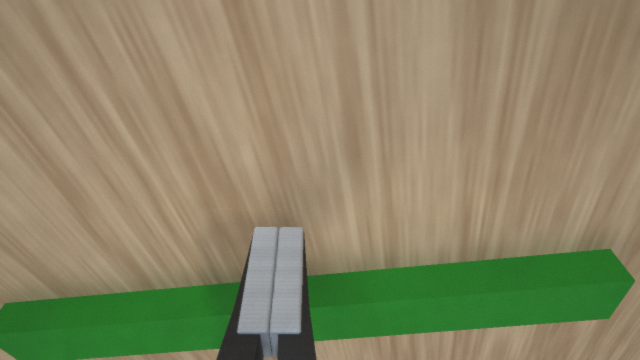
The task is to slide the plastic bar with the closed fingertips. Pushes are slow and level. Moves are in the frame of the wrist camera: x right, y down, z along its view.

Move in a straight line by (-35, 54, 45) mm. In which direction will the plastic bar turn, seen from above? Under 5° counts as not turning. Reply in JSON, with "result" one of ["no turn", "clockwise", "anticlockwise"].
{"result": "anticlockwise"}

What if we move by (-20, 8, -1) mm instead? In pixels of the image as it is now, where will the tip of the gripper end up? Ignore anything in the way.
(218, 267)
